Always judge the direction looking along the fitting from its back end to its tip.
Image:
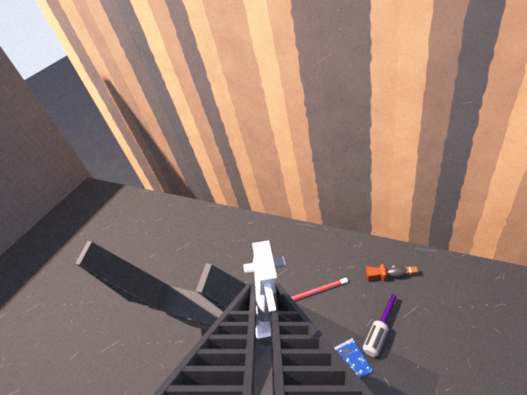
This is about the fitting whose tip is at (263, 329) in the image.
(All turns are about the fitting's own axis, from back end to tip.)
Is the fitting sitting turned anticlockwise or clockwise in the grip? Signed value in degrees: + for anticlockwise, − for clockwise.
10
